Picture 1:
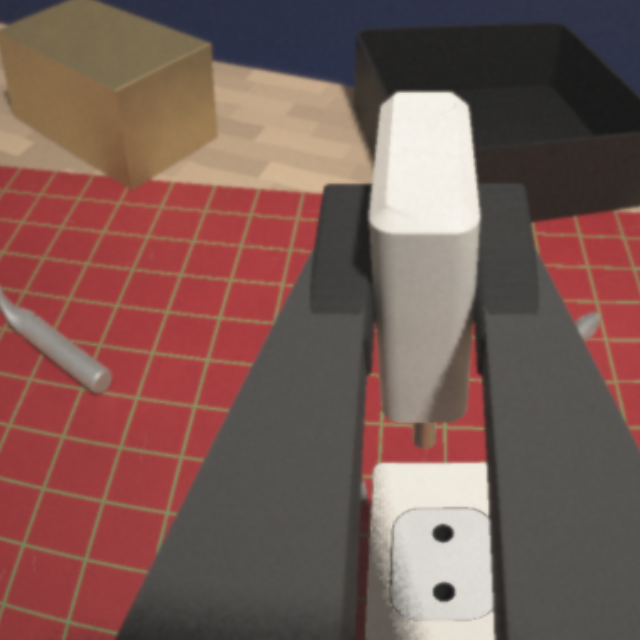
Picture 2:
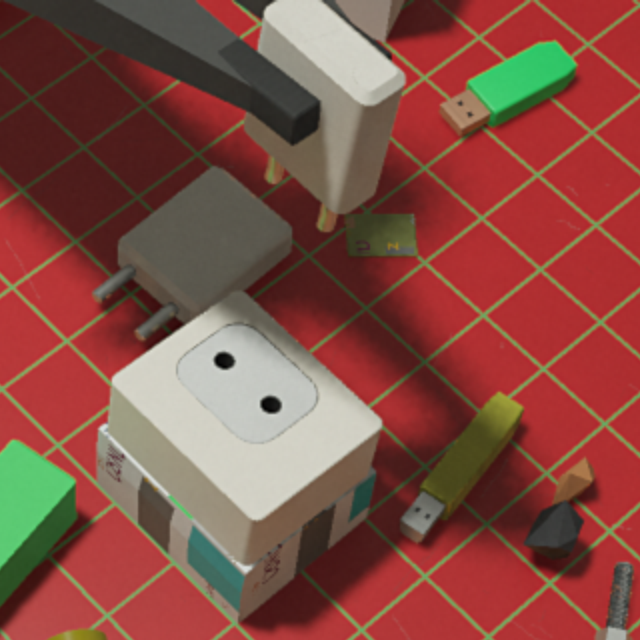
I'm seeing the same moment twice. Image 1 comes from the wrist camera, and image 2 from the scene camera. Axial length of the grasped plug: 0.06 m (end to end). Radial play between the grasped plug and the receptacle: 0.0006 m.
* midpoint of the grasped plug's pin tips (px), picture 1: (424, 402)
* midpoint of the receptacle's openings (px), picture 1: (443, 562)
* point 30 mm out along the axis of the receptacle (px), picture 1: (446, 514)
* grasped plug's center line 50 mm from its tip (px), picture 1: (424, 201)
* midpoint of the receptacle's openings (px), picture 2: (247, 382)
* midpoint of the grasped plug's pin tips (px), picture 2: (299, 202)
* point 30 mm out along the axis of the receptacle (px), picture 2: (259, 320)
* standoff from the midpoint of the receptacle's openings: 77.3 mm
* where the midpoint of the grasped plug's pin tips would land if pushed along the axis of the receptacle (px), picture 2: (263, 374)
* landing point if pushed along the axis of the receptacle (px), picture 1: (424, 559)
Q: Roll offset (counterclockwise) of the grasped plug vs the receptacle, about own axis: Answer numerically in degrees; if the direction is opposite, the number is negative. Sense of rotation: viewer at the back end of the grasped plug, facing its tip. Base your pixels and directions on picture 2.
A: 0.0
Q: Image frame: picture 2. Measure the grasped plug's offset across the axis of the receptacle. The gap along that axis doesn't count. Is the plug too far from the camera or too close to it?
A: Too far from the camera, by 3.8 mm.
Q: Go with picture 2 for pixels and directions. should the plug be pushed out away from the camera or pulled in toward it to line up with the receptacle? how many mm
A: pulled in toward the camera, 3.8 mm
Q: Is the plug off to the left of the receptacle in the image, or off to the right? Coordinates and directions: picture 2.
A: It's off to the right.
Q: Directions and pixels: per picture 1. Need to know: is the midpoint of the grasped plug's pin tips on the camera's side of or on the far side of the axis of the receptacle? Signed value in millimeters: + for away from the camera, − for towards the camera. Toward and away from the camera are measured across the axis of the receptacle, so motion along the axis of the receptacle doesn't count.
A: 0.6
